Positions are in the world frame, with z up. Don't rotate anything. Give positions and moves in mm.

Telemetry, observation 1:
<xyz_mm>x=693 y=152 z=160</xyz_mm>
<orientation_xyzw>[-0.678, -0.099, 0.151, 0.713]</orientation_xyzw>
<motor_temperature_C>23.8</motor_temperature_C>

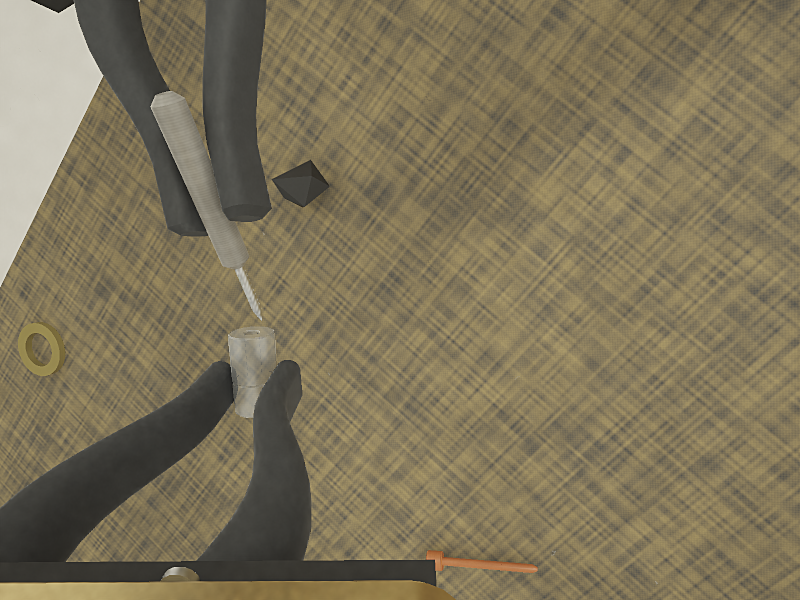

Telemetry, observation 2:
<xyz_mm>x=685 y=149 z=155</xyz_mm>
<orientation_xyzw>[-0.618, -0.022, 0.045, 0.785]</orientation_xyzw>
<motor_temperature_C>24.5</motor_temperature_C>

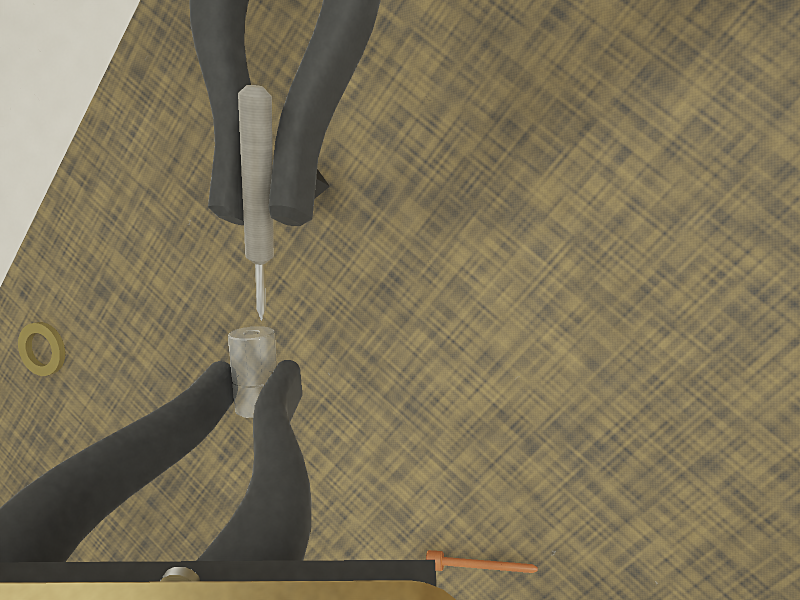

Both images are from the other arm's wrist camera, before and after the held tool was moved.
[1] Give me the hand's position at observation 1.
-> x=693 y=152 z=160

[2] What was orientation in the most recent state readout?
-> [-0.618, -0.022, 0.045, 0.785]
